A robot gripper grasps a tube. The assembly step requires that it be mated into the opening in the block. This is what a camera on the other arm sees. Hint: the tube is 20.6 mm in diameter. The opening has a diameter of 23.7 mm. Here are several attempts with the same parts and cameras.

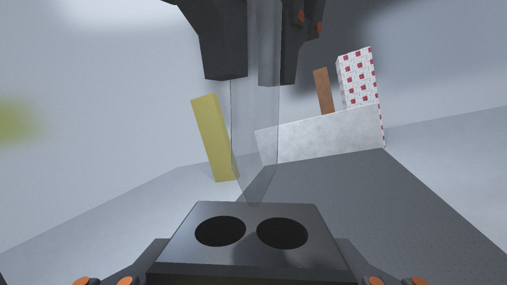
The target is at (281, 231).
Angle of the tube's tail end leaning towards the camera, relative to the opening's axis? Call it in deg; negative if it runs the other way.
0

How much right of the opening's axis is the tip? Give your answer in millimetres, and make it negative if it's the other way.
-13.0

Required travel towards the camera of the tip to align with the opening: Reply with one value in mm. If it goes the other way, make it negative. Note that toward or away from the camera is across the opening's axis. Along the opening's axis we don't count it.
2.3
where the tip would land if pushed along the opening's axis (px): (254, 226)

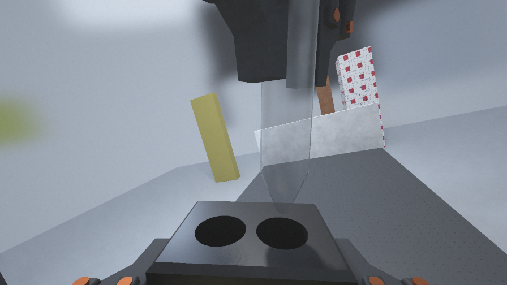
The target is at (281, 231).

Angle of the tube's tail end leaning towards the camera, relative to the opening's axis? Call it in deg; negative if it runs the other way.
0

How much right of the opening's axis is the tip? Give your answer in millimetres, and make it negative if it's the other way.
0.0

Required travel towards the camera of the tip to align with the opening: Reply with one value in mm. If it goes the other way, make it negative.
0.0
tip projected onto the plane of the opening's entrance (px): (281, 231)

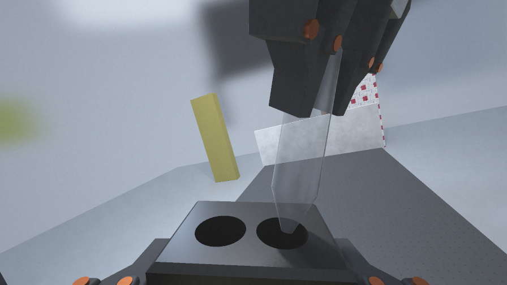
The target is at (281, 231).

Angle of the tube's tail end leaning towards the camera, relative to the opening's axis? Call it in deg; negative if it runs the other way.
-13

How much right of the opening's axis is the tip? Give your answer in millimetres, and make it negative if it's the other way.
2.3

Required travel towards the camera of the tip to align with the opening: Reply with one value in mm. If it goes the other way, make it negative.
-1.5
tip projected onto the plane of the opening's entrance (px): (286, 233)

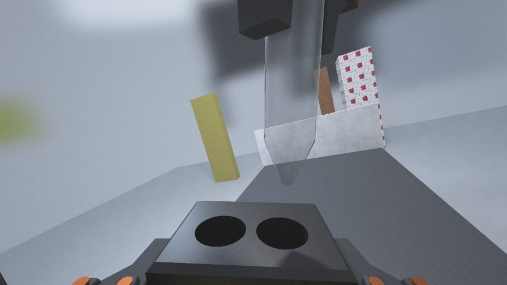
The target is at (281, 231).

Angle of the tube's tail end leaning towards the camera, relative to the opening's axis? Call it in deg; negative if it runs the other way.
0

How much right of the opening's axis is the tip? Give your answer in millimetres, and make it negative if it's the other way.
1.5

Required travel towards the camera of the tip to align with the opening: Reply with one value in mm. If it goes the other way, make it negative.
-1.2
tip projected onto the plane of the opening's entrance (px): (285, 233)

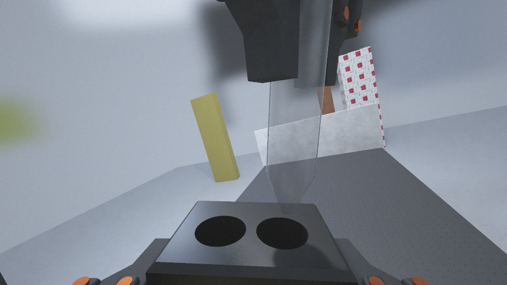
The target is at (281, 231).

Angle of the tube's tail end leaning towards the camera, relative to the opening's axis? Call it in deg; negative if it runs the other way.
1

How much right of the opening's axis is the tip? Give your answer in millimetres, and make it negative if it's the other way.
2.2

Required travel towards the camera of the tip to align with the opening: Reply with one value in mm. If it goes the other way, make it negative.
-0.5
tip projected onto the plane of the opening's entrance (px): (286, 232)

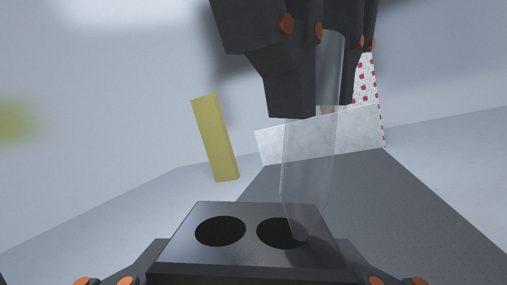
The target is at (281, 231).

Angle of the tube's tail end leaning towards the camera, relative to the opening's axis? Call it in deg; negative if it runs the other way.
-9

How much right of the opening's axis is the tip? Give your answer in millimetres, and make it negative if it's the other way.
7.9

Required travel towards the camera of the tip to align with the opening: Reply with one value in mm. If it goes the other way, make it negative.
-4.0
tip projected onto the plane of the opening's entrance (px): (299, 239)

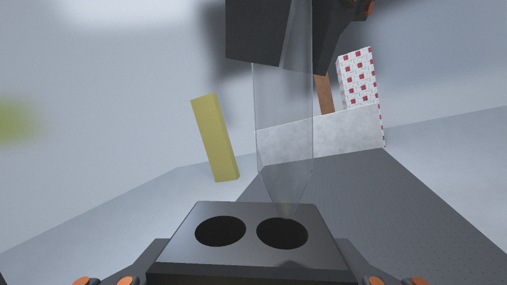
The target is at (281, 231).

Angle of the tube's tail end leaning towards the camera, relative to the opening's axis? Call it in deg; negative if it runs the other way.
-3

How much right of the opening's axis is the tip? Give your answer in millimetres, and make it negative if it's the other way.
1.5

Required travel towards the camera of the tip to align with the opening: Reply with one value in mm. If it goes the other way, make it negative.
-11.6
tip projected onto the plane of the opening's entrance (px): (284, 249)

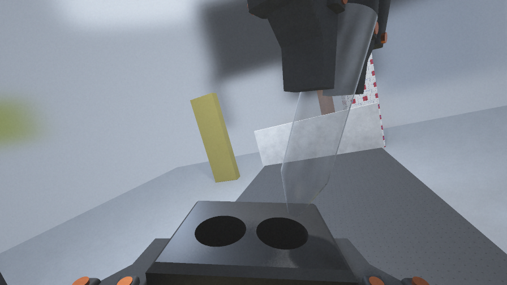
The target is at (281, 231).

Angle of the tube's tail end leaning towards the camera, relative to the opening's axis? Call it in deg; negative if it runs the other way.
-3

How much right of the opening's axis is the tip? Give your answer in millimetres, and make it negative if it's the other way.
4.9

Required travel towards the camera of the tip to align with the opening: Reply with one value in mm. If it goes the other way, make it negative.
2.2
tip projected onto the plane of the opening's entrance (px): (292, 229)
